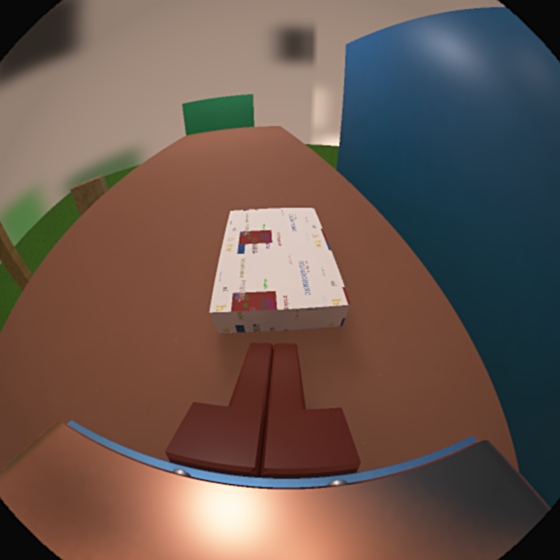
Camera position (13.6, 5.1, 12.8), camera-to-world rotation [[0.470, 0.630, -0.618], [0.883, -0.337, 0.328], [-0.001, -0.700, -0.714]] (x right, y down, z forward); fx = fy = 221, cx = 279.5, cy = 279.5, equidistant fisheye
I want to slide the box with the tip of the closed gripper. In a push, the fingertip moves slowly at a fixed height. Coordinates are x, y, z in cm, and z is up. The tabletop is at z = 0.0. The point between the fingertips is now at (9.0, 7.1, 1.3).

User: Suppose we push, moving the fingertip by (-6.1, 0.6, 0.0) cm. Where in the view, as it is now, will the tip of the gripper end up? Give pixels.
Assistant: (242, 286)

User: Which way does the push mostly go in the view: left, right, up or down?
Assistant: up

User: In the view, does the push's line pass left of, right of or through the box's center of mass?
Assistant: Left of it

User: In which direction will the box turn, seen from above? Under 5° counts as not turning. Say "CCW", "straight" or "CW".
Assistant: CW
